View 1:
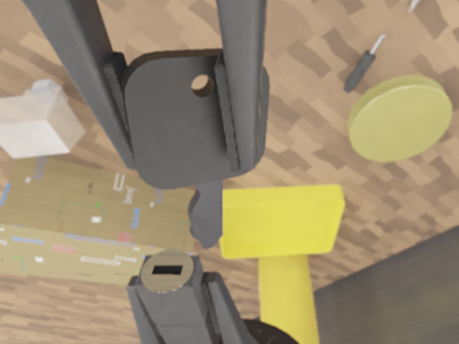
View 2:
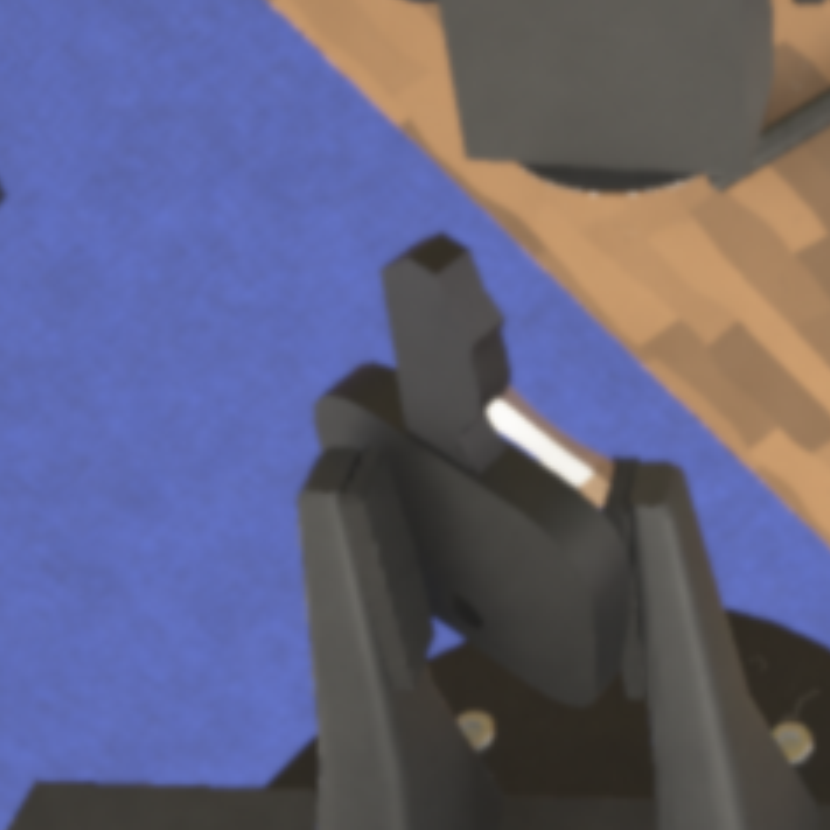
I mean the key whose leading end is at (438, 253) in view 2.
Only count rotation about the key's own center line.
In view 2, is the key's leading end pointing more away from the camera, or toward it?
Toward

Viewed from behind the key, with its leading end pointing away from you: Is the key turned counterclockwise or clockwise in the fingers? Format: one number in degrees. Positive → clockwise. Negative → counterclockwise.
-29

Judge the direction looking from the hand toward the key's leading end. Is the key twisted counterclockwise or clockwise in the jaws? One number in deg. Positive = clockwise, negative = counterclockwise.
-29
